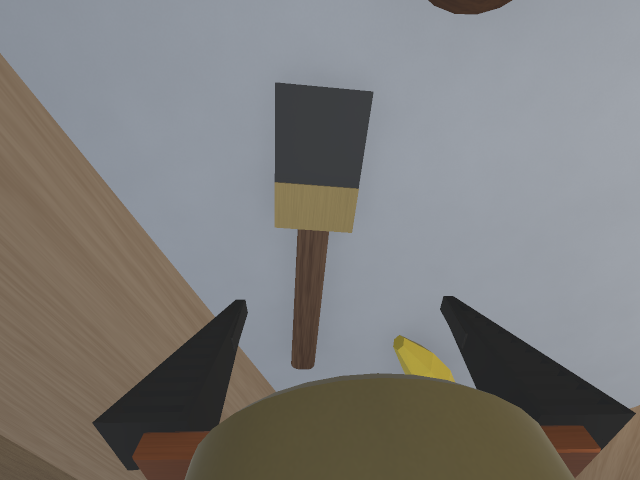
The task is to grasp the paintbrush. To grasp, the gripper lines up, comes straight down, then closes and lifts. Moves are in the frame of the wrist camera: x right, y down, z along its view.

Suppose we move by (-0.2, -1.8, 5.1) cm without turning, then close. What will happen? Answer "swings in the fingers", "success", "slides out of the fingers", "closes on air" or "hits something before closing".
success

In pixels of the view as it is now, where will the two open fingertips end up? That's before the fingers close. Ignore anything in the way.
(265, 258) and (402, 255)

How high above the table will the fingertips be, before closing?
0.7 cm

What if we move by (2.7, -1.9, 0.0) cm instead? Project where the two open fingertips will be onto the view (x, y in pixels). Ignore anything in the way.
(309, 262) and (503, 259)

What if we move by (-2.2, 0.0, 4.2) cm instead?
(228, 288) and (372, 286)

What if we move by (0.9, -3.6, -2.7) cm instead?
(252, 220) and (501, 215)

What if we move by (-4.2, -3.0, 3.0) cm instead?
(183, 238) and (339, 235)

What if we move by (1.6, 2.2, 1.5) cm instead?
(287, 344) and (461, 341)

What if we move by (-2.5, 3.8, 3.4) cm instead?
(218, 358) and (369, 355)

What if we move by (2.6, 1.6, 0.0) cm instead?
(307, 343) and (502, 340)

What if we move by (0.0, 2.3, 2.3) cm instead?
(258, 339) and (421, 336)
